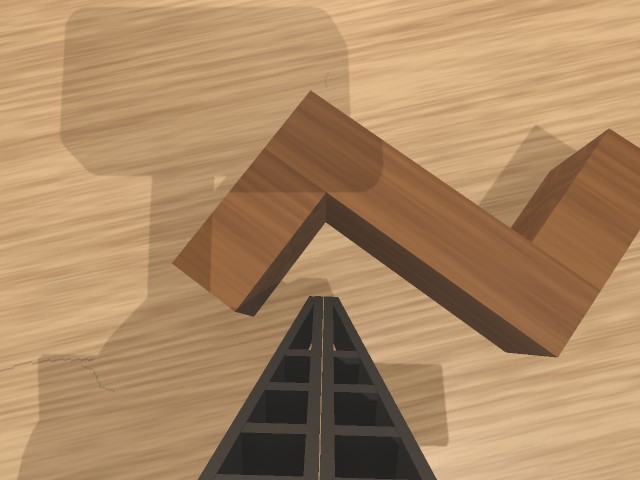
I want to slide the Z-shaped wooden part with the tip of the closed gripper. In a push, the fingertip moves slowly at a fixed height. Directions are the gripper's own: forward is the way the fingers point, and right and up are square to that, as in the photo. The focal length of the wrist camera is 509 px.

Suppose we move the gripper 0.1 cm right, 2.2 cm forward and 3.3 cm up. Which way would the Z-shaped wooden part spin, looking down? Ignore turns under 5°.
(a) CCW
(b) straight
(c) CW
c

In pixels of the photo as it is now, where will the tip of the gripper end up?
(329, 167)

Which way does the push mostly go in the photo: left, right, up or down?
up

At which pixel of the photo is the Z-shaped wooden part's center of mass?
(415, 231)

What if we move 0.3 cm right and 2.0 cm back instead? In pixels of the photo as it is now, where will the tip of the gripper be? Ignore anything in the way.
(337, 362)
